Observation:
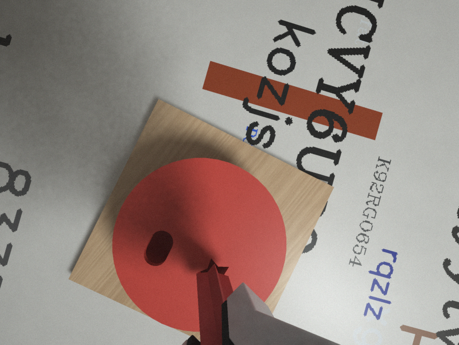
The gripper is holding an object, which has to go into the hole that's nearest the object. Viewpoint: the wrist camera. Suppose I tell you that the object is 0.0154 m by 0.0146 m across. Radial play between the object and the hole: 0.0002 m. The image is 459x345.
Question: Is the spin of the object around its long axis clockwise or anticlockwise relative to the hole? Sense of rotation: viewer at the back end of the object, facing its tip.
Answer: clockwise
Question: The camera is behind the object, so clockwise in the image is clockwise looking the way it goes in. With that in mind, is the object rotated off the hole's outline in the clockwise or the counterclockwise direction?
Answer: It's rotated off in the clockwise direction.
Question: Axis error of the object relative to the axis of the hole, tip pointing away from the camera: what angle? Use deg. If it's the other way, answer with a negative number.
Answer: -4.1
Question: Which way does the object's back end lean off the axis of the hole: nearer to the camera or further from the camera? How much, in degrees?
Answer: further, 4.1 degrees
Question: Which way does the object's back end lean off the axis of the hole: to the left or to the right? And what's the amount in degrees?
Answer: right, 7.1 degrees
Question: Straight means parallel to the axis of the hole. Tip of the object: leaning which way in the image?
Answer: Left
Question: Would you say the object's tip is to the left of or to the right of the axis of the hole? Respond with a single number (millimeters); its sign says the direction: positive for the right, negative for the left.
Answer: -1.0
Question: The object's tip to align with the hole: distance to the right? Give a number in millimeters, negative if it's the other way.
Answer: +1.0
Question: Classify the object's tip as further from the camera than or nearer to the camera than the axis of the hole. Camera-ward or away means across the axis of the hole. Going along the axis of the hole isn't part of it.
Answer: nearer
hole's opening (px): (214, 274)
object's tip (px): (211, 279)
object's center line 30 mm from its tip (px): (219, 321)
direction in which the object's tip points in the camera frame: [-0.16, -0.08, 0.98]
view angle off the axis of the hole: 22.0 degrees
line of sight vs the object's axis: 27.8 degrees
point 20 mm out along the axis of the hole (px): (213, 293)
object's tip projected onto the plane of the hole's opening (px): (212, 272)
